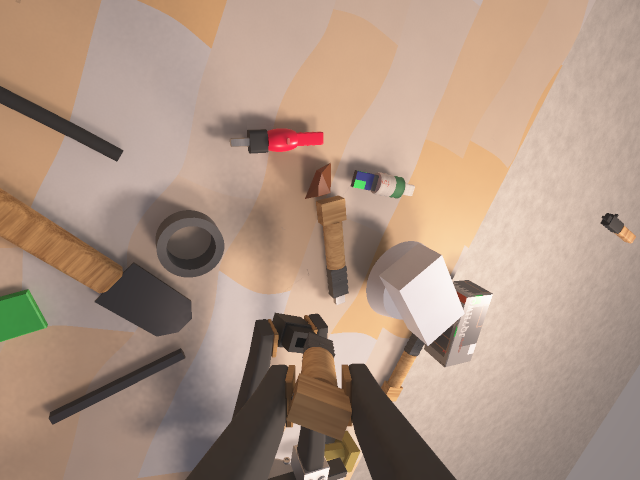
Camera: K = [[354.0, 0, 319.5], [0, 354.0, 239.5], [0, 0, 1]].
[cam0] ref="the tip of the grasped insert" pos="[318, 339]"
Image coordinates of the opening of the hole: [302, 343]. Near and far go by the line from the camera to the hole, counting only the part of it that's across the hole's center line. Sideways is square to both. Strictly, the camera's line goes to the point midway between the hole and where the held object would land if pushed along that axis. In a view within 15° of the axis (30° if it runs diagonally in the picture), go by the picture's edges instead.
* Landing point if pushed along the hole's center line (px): [313, 335]
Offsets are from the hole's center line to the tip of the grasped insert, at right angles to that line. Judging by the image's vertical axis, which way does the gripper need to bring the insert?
Down
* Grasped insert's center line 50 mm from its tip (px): [318, 379]
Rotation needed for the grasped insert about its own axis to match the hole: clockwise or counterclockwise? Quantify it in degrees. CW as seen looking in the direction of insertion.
Counterclockwise, 4°
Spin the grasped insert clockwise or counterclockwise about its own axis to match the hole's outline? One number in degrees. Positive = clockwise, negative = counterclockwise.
-4
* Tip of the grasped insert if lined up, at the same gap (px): [307, 347]
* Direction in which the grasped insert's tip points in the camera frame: [-0.01, 0.01, 1.00]
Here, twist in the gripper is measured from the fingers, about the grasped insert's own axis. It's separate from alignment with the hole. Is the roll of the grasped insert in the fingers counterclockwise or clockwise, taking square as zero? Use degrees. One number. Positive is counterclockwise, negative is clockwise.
-21
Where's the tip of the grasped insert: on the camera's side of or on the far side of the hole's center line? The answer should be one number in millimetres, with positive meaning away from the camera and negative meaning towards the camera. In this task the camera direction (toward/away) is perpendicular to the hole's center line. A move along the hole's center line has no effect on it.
2.1
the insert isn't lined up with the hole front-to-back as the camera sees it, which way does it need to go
forward, toward the camera
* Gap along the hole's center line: 5.2 mm
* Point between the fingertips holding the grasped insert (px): [318, 385]
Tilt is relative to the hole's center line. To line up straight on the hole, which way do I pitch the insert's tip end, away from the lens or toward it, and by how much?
Toward the lens, 26°
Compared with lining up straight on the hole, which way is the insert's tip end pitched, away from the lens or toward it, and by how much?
Away from the lens, 26°
